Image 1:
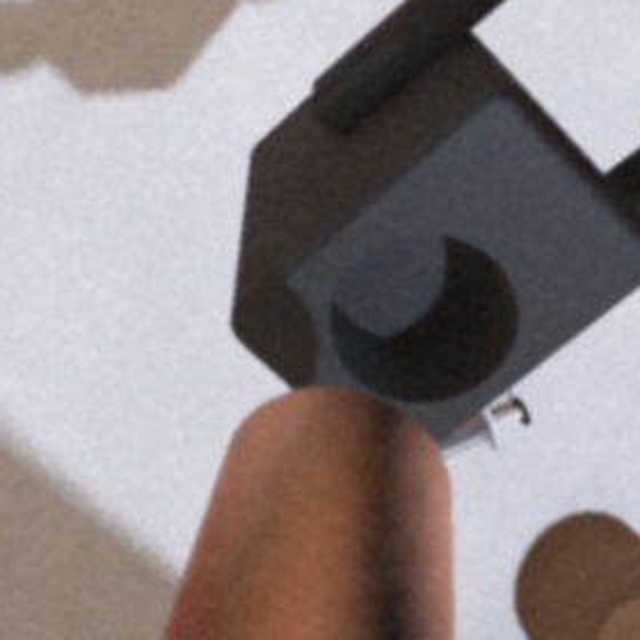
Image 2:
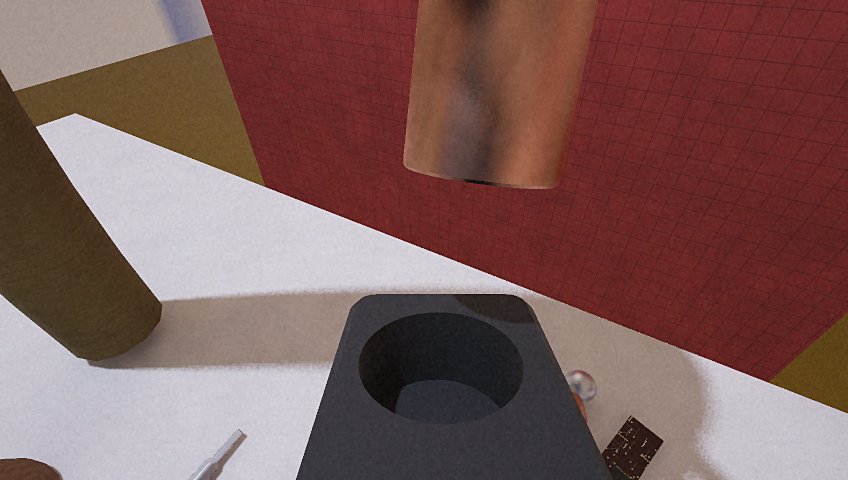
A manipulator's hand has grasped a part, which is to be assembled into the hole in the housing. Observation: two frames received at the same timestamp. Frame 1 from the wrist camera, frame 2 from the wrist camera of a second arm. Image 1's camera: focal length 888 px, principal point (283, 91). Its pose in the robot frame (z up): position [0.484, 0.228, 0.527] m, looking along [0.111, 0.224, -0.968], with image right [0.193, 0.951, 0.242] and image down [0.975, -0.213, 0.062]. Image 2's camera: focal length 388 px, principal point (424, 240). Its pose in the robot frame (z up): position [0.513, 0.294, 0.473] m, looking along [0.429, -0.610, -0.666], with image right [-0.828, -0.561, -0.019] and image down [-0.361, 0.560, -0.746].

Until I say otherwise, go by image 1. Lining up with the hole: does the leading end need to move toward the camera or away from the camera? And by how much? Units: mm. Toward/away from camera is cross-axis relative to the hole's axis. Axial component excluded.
Toward, 1.7 mm
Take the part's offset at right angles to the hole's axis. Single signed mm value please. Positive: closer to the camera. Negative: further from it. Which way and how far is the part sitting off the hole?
-1.7
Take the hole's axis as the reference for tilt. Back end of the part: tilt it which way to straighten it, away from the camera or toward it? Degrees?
Away from the camera, 2°
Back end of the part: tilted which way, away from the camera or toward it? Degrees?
Toward the camera, 2°
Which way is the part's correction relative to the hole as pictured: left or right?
Right
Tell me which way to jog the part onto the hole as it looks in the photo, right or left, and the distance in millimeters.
Right, 13.5 millimeters
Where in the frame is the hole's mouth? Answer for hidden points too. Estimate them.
(423, 321)
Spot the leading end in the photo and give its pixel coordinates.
(335, 484)
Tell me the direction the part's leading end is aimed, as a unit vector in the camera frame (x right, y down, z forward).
[0.17, -0.28, 0.95]
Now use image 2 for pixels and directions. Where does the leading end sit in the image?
(479, 175)
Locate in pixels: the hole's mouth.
(440, 357)
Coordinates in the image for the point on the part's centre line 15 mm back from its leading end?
(494, 73)
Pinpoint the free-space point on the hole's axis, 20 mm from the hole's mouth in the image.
(442, 239)
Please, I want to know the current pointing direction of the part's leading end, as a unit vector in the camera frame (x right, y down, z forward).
[-0.12, 0.95, 0.28]
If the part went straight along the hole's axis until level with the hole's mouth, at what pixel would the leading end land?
(471, 313)
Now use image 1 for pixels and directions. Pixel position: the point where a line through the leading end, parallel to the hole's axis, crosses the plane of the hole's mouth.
(326, 347)
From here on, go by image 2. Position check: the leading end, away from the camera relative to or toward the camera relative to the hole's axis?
Away
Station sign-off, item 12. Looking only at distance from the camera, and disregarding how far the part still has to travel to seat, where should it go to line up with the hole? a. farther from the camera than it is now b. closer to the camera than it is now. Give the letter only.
b
